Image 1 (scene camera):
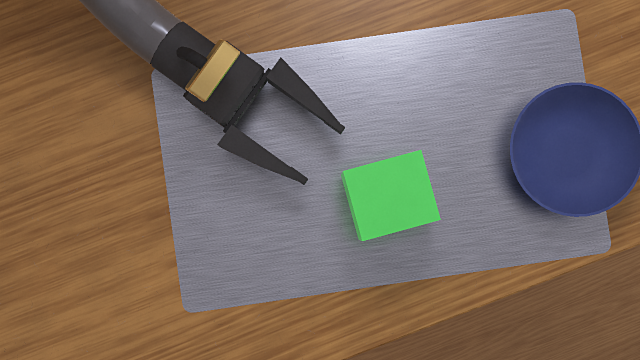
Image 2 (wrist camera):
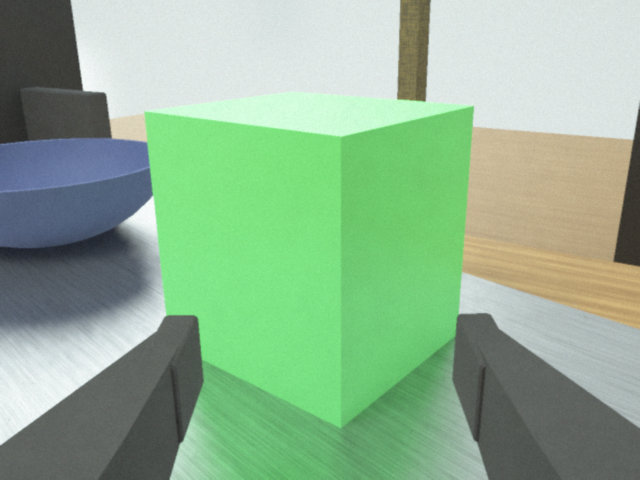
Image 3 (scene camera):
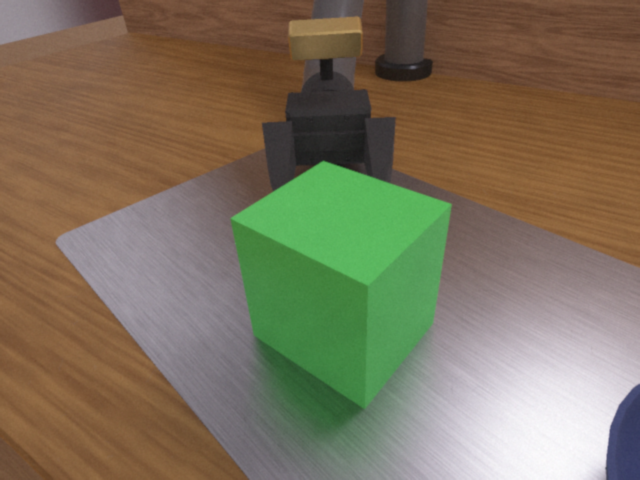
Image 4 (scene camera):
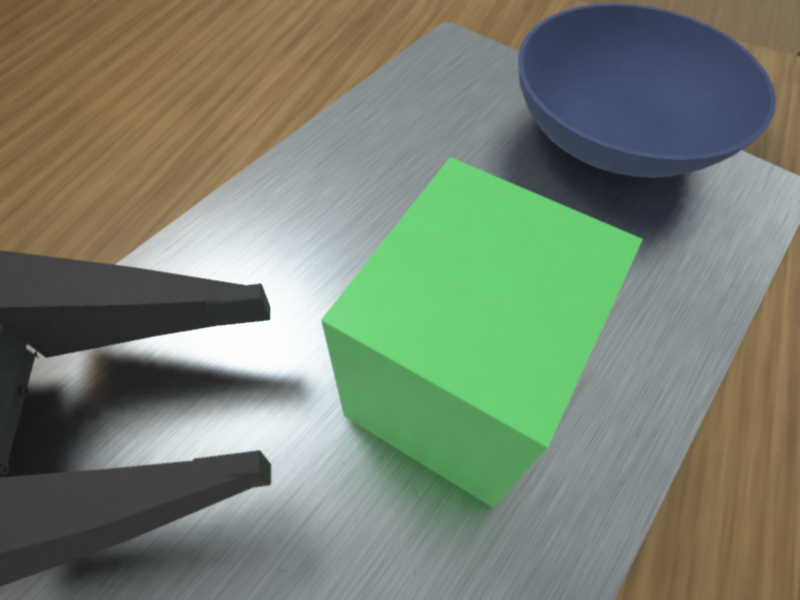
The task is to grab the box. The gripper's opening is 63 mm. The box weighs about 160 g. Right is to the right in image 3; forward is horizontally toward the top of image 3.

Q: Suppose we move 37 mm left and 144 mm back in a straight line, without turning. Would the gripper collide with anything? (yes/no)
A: yes
